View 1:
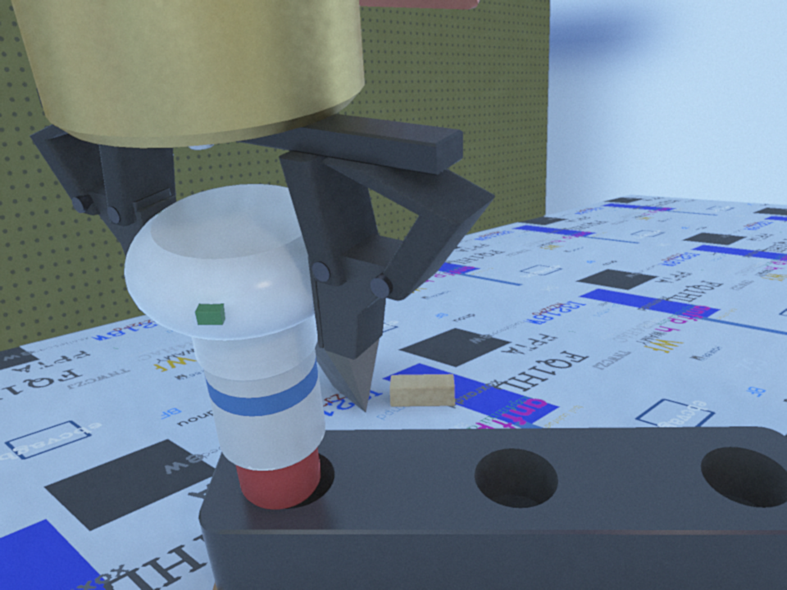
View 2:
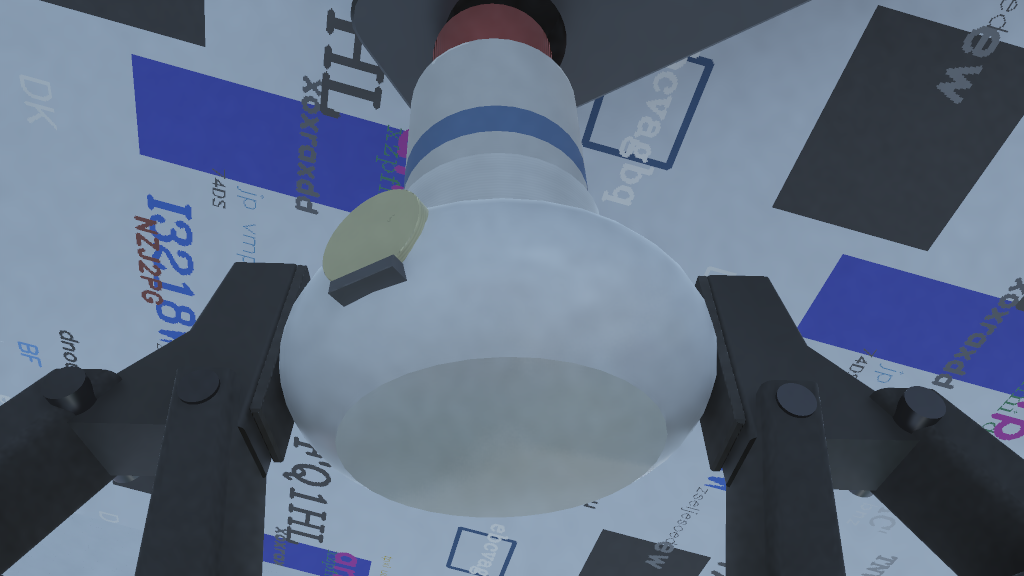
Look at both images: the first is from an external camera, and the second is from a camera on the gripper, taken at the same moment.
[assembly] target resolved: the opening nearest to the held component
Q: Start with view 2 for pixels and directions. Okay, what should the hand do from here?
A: Tilt the held component's back end 3° left and 2° towards the camera, pivoting on its tip. Shift the held component 2.6 mm right and 3.3 mm towards the camera. Then slide it straight in.
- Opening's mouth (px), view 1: (294, 477)
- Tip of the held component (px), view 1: (281, 478)
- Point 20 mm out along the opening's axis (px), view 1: (286, 429)
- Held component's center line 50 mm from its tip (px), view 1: (259, 353)
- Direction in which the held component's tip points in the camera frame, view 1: [0.03, 0.84, 0.55]
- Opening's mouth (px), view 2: (505, 42)
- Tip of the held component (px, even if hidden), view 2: (492, 58)
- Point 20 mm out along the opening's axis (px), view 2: (503, 91)
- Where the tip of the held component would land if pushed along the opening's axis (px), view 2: (492, 56)
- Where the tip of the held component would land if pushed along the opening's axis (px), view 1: (281, 480)
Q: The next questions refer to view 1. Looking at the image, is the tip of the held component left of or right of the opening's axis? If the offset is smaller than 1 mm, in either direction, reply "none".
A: Left
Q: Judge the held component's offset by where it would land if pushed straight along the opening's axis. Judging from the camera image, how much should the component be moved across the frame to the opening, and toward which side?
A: 4.1 mm toward the right
